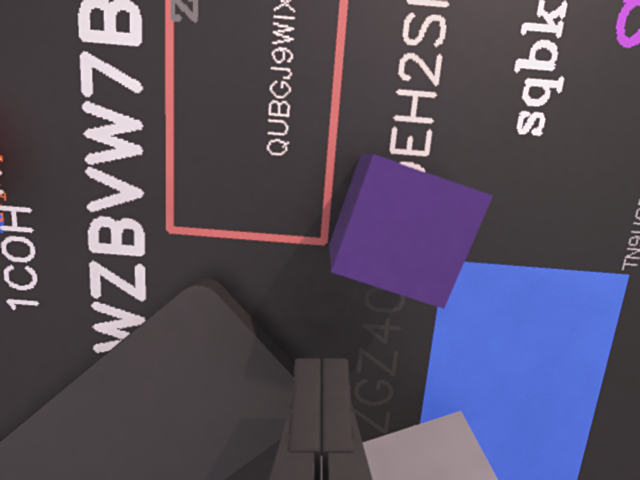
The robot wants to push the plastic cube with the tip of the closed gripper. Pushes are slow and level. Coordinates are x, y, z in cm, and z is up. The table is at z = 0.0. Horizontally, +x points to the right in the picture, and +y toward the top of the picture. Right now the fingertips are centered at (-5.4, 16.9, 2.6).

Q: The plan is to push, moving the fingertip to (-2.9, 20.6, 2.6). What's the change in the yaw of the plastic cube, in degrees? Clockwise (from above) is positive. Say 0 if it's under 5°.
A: -19
